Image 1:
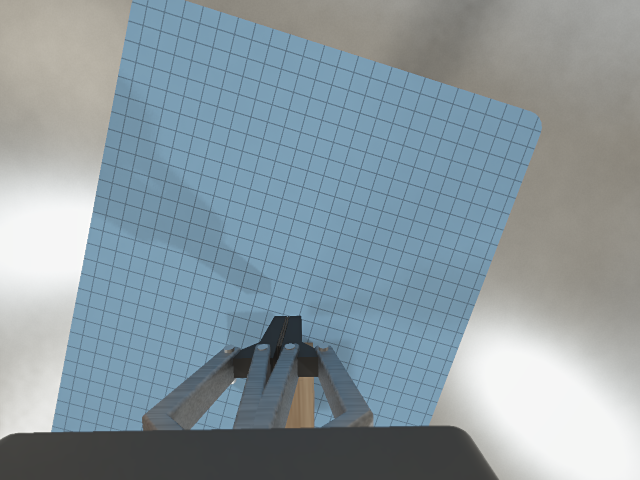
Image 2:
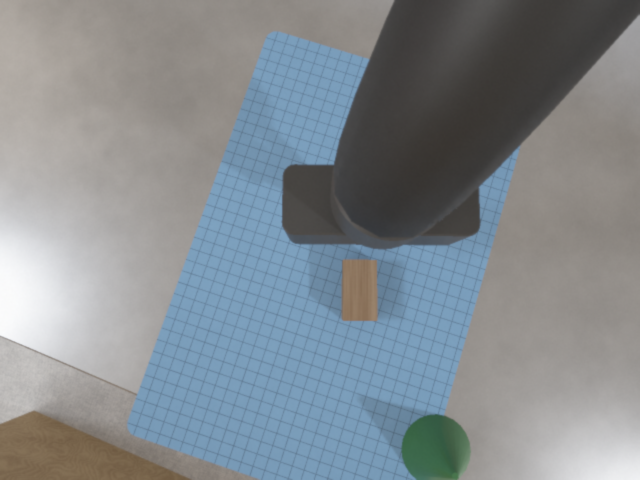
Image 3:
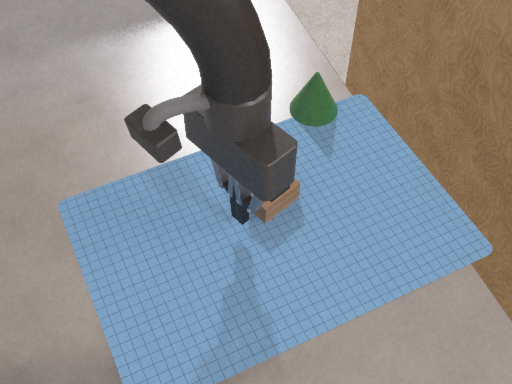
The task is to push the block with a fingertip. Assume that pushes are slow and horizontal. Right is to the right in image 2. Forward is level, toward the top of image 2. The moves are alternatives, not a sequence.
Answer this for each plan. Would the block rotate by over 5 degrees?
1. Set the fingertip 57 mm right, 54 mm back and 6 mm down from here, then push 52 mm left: Yes
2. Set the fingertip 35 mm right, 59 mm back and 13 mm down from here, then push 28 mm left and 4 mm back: Yes
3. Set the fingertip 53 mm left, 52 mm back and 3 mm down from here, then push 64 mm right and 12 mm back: Yes
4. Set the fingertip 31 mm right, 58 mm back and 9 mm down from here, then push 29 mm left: Yes
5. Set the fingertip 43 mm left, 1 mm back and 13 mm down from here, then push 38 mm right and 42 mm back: Yes
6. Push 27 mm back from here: No
